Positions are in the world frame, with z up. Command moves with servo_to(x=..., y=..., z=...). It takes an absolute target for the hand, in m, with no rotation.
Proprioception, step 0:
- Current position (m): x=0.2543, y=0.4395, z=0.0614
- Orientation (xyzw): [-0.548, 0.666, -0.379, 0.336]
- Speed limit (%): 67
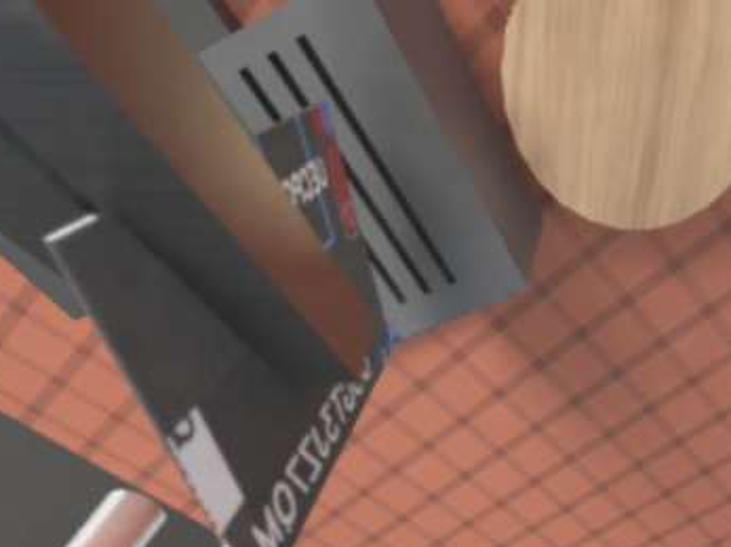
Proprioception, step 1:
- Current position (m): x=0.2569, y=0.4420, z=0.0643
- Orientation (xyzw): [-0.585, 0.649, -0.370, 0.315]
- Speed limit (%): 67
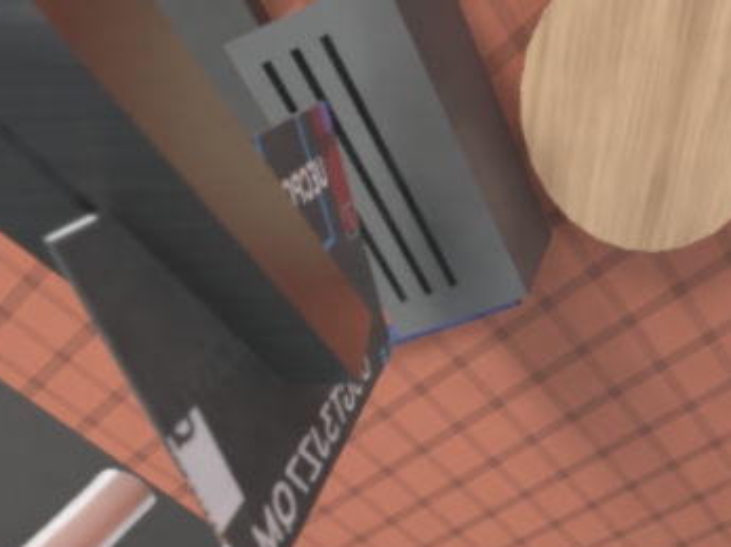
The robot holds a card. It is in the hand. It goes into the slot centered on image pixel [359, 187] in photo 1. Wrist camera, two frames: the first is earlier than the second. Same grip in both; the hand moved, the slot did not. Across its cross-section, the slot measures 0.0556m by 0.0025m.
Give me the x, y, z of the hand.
x=0.2569, y=0.4420, z=0.0643

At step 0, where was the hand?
x=0.2543, y=0.4395, z=0.0614

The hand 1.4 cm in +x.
servo_to(x=0.2709, y=0.4420, z=0.0643)
